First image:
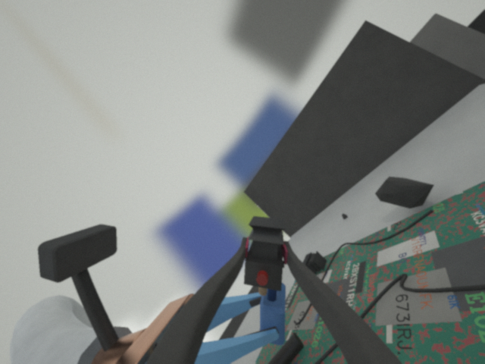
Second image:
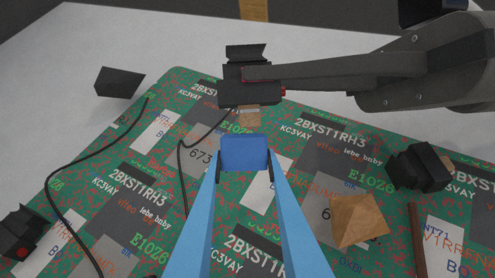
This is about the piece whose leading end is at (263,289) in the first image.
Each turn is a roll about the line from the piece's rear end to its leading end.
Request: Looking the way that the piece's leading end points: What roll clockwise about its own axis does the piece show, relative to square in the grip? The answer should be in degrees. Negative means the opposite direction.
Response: 6.2
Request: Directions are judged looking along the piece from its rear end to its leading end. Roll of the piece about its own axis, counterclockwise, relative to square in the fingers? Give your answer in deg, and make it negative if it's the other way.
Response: -6.2
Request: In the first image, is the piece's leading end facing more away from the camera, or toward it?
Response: Away
